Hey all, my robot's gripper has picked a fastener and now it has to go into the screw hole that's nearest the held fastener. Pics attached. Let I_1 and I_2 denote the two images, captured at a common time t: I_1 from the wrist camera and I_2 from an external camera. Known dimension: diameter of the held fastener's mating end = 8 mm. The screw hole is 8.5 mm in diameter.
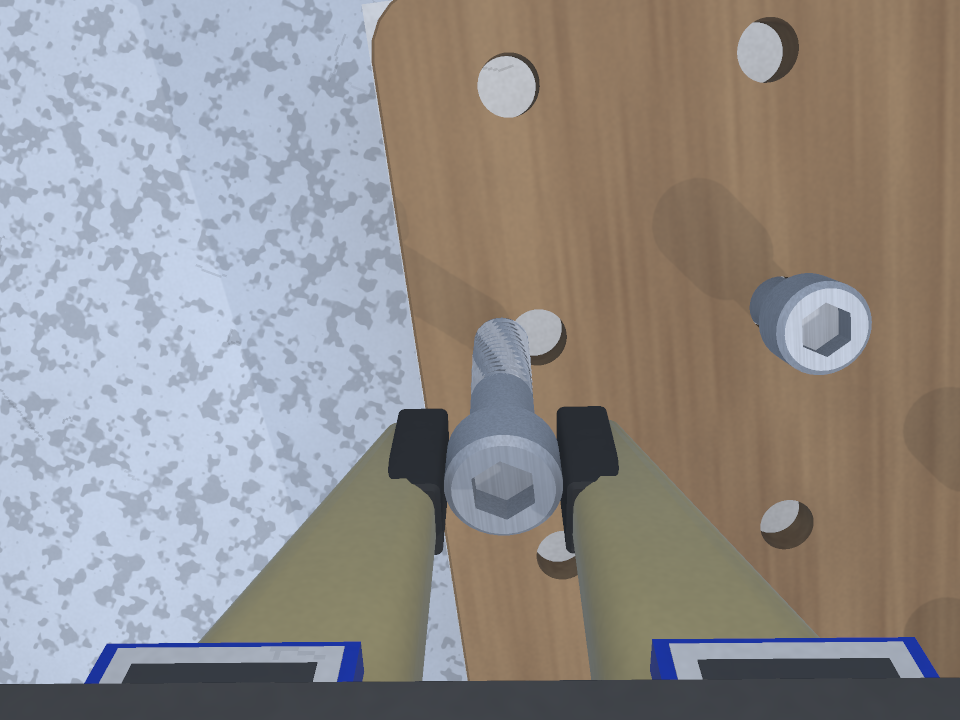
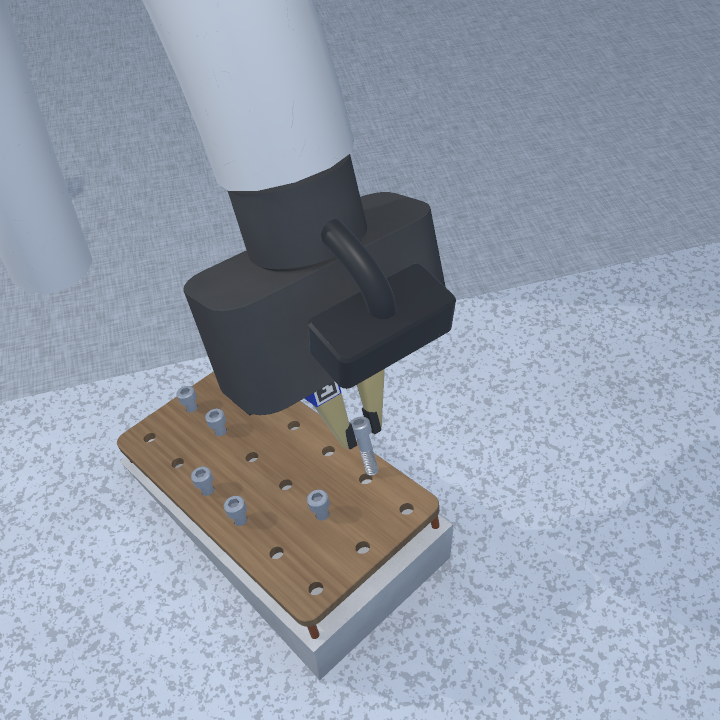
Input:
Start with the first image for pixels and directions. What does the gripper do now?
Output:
Tilt the fastener's rear end 3° right and 10° up in the image, pivoting on its tip. Shift the fastener 6 mm right. Then guide it straight in.
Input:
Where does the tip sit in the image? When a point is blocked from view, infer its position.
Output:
[501, 341]
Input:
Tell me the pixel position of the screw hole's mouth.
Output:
[538, 337]
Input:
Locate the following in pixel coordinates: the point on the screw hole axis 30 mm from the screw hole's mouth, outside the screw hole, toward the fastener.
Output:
[565, 399]
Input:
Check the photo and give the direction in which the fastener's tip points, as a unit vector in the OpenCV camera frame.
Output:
[0.02, -0.42, 0.91]
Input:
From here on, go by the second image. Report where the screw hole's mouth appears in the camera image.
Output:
[365, 478]
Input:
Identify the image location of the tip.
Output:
[372, 471]
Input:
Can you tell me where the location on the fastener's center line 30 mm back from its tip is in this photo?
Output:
[361, 432]
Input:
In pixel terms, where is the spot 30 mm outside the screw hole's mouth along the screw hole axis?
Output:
[357, 445]
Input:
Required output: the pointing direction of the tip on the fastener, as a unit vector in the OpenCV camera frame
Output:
[0.22, 0.83, 0.51]
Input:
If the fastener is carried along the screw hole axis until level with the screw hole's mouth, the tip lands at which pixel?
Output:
[373, 473]
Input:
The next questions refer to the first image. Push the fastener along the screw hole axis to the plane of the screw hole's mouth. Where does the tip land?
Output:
[500, 338]
